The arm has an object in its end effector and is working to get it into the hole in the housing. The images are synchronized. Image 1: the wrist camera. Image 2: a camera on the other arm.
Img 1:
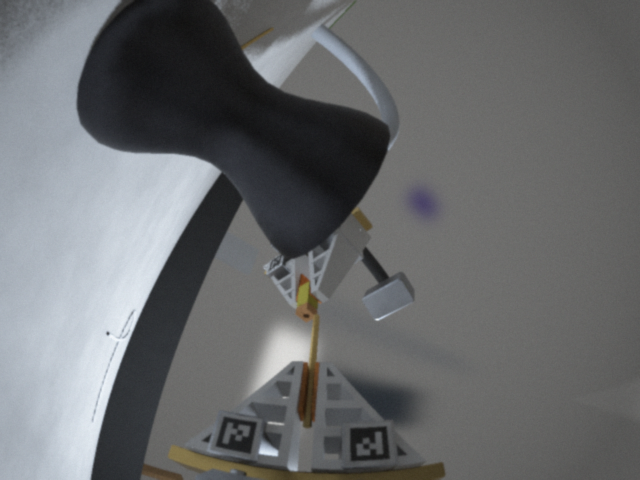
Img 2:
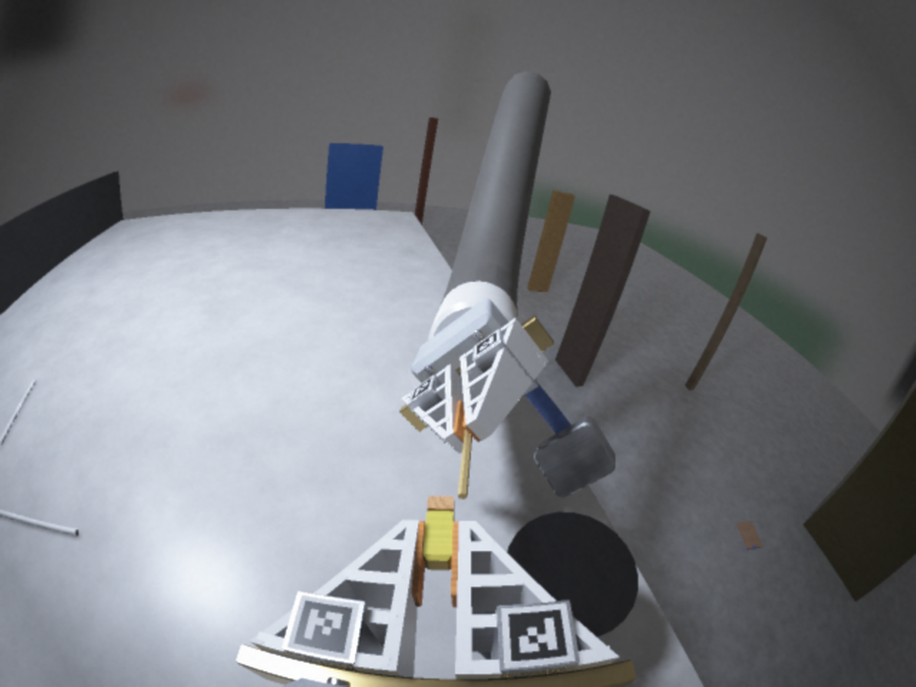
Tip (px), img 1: (316, 315)
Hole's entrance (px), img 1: (306, 315)
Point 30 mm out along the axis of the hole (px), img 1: (301, 361)
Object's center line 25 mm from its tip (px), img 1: (313, 352)
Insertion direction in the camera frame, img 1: [0.04, -0.55, 0.83]
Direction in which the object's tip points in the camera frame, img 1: [0.05, -0.46, 0.89]
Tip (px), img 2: (462, 496)
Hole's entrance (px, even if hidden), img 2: (441, 504)
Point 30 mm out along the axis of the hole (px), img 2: (445, 445)
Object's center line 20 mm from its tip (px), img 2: (466, 459)
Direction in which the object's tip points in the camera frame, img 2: [-0.08, 0.38, -0.92]
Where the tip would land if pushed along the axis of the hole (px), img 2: (462, 502)
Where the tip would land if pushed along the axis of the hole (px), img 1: (316, 312)
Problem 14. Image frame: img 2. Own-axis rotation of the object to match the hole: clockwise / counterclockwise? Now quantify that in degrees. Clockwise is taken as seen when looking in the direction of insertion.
Can't tell exactly from this view: probably between 9° counterclockwise and 53° counterclockwise. I'd look again from closer, or from another side.
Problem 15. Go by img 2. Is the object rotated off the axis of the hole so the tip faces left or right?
Left
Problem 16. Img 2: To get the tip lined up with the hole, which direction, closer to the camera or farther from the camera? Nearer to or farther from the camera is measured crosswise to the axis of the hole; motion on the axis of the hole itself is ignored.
Farther
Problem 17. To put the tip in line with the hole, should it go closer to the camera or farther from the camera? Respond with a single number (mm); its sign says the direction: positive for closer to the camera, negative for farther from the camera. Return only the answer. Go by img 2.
-1.3
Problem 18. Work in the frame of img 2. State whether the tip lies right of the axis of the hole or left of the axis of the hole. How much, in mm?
6.9 mm right
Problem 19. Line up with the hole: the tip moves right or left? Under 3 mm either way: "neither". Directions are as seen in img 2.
Left
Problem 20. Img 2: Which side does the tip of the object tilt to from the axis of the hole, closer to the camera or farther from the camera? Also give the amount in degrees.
5° closer
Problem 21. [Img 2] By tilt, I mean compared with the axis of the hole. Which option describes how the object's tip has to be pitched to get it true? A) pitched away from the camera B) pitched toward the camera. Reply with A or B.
A
